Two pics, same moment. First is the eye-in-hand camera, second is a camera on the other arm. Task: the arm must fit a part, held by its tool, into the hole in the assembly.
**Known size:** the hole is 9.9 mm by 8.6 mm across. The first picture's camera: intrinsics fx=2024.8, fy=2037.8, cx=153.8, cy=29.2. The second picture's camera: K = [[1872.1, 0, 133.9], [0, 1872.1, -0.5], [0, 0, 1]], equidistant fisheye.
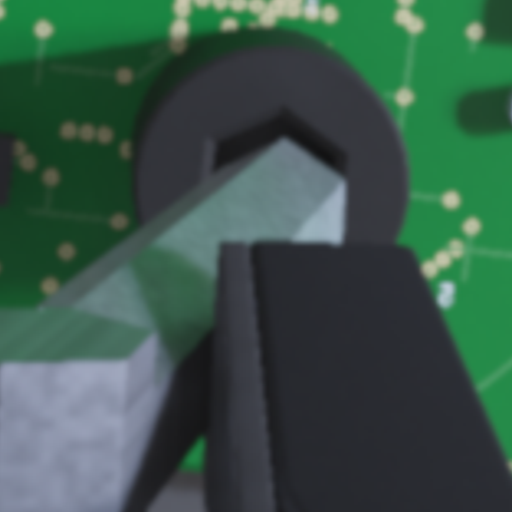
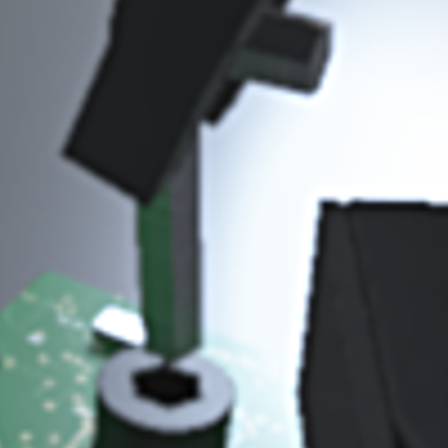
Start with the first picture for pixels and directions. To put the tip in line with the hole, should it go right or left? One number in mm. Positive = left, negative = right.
0.0
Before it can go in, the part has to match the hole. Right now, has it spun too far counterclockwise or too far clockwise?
counterclockwise
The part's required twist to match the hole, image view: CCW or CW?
CW
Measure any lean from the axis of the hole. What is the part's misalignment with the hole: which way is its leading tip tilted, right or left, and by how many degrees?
Right, 15 degrees
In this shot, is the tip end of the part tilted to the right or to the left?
It's tilted to the right.
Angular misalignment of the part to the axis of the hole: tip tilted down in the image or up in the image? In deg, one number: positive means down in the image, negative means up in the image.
2
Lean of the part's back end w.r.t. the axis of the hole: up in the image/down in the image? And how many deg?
up, 2 deg
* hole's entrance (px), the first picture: [272, 186]
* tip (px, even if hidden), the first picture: [281, 209]
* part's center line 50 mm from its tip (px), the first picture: [79, 409]
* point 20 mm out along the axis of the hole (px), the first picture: [299, 251]
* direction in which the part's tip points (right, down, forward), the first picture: [0.23, -0.08, 0.97]
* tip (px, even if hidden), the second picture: [172, 340]
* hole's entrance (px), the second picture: [166, 385]
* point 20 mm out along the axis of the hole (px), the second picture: [181, 267]
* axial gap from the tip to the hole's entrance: 7.8 mm
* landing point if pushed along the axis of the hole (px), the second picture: [166, 385]
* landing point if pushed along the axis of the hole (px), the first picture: [272, 186]
